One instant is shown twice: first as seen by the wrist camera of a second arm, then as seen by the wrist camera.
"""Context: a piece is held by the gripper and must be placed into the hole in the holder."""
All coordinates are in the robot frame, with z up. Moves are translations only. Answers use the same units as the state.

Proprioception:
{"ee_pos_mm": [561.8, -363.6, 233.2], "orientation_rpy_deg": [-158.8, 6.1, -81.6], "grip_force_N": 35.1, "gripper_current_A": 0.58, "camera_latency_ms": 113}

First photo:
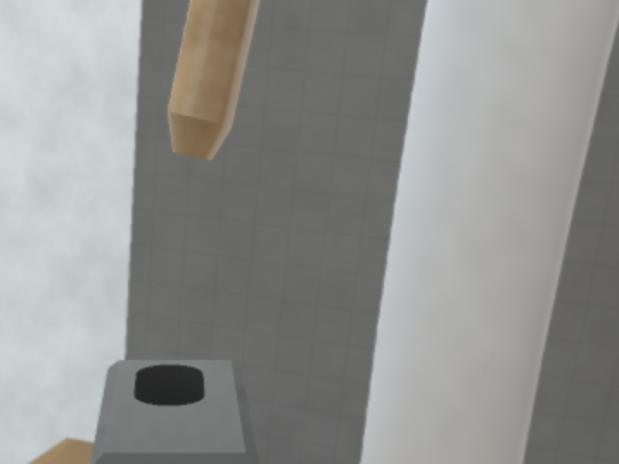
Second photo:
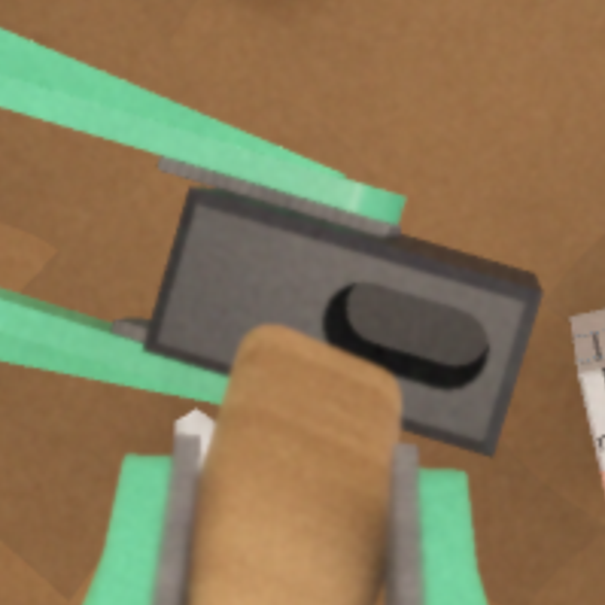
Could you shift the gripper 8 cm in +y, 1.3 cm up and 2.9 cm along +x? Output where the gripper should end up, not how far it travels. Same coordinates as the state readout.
[590.8, -283.6, 246.2]
